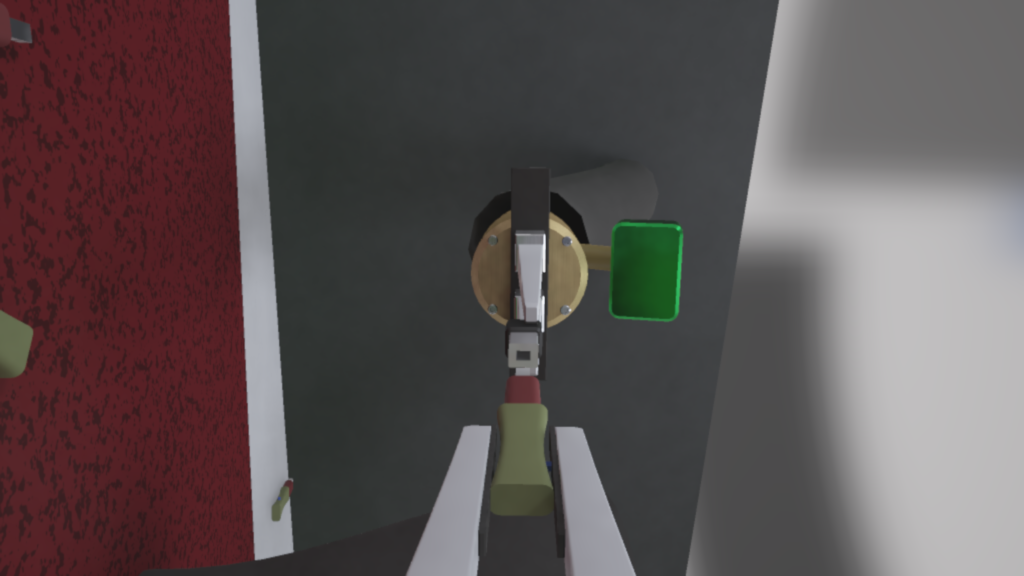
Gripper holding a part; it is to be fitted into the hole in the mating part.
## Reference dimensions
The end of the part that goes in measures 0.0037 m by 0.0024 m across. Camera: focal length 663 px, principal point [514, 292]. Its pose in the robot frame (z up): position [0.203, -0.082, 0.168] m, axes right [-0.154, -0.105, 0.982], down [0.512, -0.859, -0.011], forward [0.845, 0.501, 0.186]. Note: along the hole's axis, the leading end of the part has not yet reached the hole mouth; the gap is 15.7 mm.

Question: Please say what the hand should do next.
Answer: It's lined up and straight, so guide it straight in.

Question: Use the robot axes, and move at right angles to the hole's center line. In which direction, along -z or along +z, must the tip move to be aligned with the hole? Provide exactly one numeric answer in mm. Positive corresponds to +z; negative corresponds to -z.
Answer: 0.1

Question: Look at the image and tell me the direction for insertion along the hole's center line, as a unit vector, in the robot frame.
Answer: [0.72, 0.66, 0.20]

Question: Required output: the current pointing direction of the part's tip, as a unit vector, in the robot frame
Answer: [0.72, 0.66, 0.20]
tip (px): [522, 372]
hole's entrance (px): [523, 355]
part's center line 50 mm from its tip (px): [521, 454]
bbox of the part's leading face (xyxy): [515, 367, 529, 376]
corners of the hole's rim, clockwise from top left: [516, 350], [530, 350], [530, 360], [516, 360]
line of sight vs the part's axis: 18.3°
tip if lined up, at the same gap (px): [523, 372]
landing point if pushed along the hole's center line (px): [523, 354]
